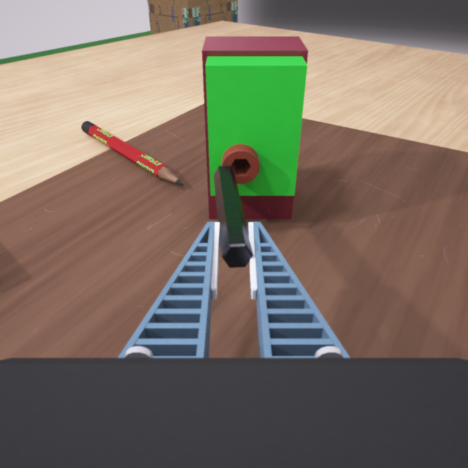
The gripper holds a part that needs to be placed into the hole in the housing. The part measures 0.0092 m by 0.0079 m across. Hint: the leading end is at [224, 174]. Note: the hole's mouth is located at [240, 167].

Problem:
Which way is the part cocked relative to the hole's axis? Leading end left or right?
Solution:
Left
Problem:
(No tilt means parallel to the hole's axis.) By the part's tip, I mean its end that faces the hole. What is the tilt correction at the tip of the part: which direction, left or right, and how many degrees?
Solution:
Right, 4°
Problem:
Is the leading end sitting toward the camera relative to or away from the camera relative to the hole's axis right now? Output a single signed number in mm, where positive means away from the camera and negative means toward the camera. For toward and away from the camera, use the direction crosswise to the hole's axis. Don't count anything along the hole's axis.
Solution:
1.6
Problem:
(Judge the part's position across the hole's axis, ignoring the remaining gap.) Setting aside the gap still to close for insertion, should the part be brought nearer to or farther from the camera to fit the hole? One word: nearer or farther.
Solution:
nearer
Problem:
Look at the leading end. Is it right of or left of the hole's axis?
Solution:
Left
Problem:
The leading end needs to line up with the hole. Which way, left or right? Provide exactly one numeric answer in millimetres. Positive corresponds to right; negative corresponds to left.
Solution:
7.2
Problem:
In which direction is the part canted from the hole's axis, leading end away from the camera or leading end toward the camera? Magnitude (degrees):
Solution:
7° away
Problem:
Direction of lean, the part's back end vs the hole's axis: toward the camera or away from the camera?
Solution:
Toward
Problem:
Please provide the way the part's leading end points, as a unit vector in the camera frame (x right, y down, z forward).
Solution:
[-0.08, -0.48, 0.87]
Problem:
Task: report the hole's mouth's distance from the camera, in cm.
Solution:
18.0 cm
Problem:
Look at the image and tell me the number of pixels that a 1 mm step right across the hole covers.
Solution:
2.3
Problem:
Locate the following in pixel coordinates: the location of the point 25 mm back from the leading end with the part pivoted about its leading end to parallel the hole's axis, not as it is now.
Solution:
[222, 205]
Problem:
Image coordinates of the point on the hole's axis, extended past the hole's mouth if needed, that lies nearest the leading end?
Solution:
[240, 171]
